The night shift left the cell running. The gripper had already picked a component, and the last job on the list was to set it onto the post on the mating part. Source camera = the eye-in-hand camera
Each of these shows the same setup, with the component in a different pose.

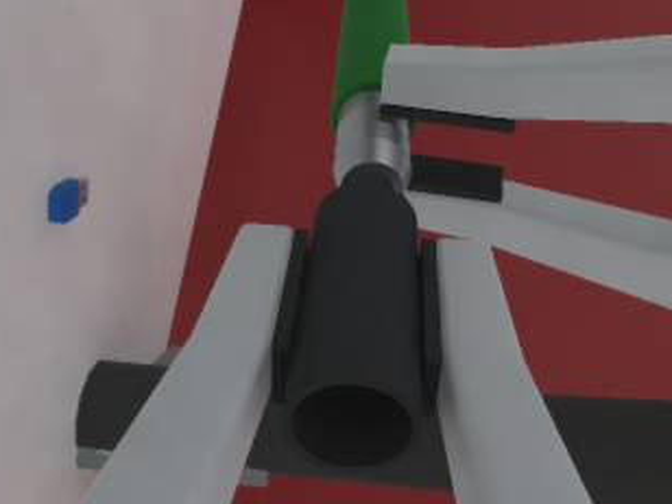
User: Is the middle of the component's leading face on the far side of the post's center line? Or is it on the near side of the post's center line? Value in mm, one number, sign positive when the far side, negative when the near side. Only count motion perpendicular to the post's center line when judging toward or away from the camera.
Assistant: 1.6
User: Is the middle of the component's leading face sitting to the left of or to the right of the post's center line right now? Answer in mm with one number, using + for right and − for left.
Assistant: -0.9
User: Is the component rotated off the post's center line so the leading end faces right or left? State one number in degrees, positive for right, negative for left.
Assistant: 2
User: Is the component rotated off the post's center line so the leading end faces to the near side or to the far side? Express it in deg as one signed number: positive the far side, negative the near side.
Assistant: 0
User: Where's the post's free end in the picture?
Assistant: [372, 189]

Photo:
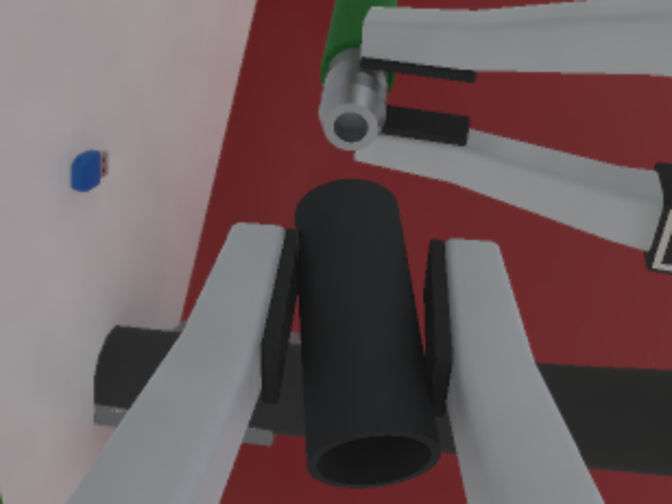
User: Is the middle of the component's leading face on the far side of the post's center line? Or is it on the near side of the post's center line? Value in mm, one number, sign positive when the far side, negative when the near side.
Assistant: -2.7
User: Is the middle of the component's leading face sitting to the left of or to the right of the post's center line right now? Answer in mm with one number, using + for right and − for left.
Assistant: 1.0
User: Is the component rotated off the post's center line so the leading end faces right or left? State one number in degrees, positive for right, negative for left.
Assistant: -10
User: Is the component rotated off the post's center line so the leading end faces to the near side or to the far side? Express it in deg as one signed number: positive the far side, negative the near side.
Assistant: -14
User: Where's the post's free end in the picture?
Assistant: [350, 127]

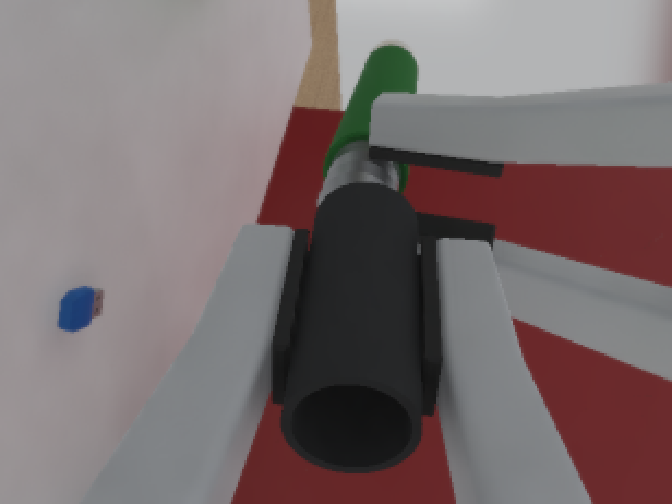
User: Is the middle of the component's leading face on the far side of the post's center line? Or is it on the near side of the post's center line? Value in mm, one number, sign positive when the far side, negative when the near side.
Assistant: -1.7
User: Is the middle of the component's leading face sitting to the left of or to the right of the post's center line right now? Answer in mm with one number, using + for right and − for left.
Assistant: 2.1
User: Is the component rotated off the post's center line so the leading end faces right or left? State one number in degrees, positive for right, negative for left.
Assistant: -5
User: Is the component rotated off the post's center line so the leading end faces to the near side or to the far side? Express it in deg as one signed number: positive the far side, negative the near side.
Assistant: -12
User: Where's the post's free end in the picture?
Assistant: [353, 221]

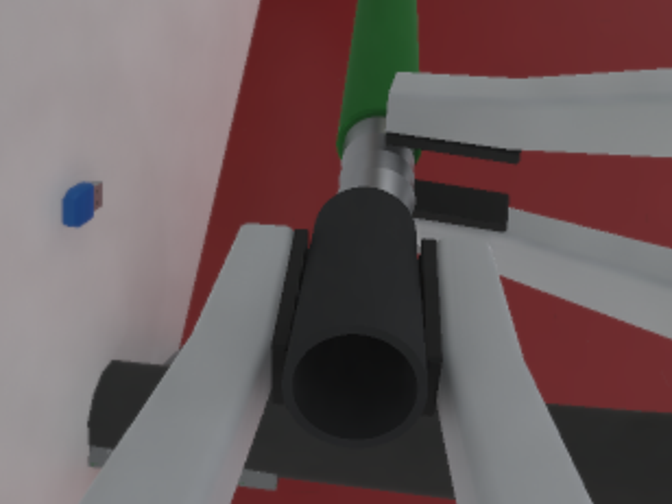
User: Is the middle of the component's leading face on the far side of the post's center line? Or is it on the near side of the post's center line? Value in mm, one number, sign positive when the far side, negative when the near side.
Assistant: -1.0
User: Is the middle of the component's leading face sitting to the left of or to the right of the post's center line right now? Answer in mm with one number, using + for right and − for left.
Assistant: -1.5
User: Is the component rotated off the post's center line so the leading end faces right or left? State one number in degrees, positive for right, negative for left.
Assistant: 0
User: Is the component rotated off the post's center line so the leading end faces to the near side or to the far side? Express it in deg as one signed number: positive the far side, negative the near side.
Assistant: 12
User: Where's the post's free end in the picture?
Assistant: [375, 219]

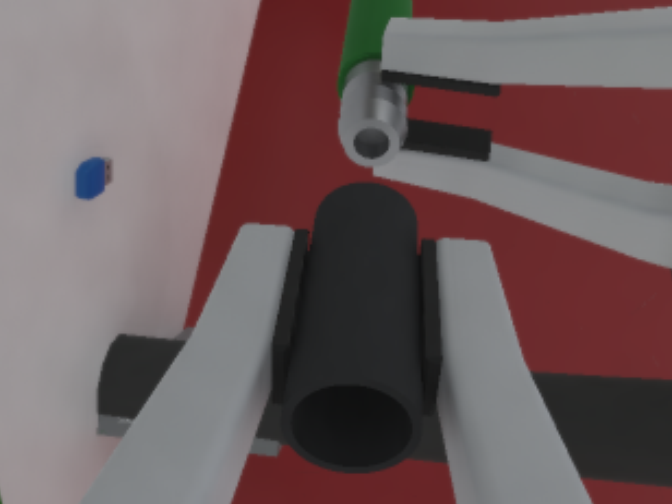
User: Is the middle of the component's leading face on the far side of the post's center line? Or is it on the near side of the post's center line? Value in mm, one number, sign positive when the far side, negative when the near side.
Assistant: -0.2
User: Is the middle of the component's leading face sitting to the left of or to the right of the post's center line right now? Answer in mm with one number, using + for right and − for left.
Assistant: 0.0
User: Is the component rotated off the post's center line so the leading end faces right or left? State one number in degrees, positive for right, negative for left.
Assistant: 0
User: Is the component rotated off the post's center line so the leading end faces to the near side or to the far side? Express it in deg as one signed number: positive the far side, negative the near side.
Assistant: 0
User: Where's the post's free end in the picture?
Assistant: [371, 143]

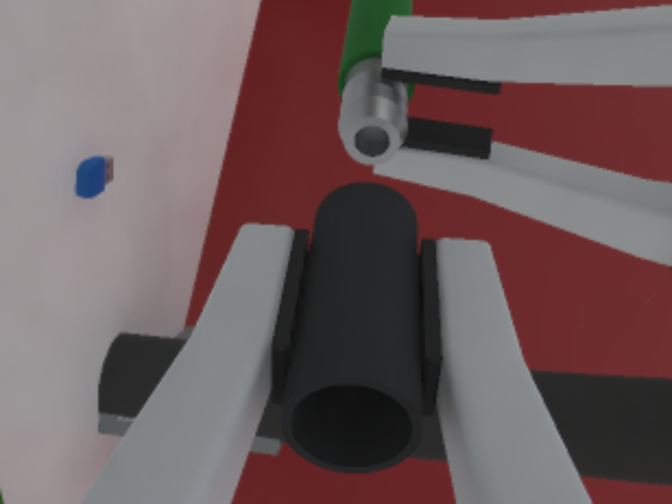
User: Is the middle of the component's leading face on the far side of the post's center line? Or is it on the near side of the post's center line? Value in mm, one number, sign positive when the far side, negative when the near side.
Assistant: 0.0
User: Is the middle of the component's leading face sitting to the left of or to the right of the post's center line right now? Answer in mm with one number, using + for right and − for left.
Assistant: 0.0
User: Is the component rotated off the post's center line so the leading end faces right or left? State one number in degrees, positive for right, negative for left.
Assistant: 0
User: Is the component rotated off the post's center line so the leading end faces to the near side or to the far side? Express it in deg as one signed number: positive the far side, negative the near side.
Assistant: 0
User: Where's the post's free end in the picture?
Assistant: [371, 141]

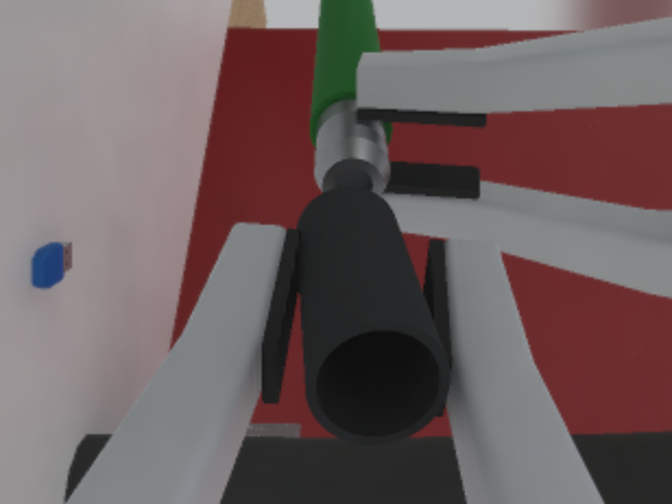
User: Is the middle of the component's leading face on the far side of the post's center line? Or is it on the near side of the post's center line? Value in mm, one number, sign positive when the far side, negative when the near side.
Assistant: 2.6
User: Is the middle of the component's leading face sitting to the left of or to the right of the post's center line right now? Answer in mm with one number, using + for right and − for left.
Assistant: -1.2
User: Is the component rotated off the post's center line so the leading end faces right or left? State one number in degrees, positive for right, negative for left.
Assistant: -5
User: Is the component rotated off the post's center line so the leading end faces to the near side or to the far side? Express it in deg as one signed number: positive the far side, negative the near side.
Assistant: 6
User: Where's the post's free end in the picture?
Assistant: [353, 186]
